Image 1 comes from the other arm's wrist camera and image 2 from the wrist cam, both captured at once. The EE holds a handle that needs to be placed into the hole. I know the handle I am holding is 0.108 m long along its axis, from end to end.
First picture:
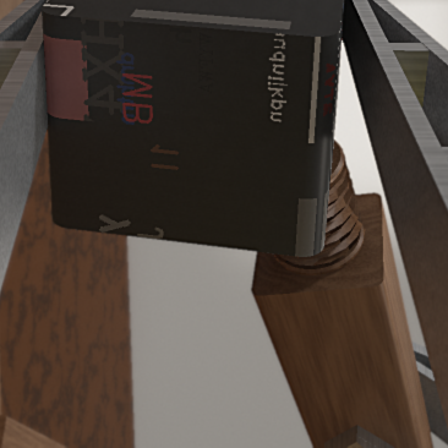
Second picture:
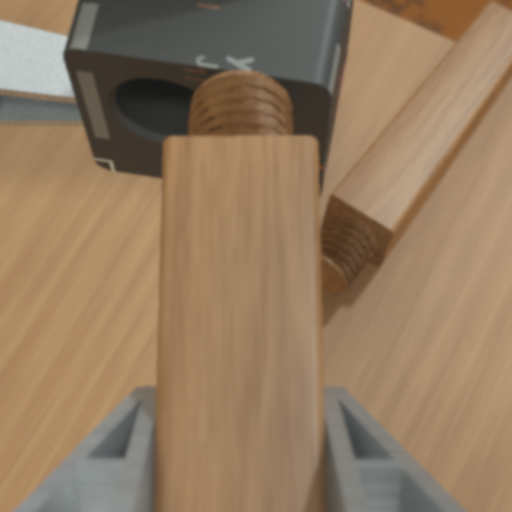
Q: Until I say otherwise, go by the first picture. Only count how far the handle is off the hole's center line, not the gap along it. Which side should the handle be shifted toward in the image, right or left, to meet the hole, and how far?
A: Left, 9.7 mm

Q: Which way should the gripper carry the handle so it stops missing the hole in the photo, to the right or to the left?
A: It should carry it to the left.

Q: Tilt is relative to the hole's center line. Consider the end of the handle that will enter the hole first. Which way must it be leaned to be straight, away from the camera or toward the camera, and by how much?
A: Away from the camera, 10°

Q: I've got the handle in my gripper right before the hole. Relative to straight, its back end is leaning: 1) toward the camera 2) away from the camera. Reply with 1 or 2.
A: 2

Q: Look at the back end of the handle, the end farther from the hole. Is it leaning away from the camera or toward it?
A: Away

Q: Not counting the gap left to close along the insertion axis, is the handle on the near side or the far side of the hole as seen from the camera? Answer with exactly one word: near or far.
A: far

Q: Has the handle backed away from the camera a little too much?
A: Yes

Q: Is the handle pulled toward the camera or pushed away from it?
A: pushed

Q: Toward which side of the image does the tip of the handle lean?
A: Left

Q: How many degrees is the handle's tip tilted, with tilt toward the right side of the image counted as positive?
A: -16°
